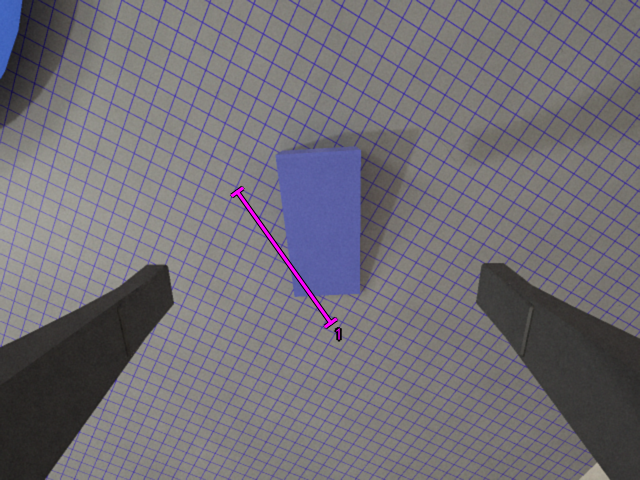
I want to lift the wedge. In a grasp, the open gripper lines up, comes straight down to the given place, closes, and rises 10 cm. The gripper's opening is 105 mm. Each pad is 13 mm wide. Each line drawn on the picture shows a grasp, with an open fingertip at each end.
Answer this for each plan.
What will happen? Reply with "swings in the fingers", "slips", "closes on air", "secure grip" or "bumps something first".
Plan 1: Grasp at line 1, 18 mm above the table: closes on air
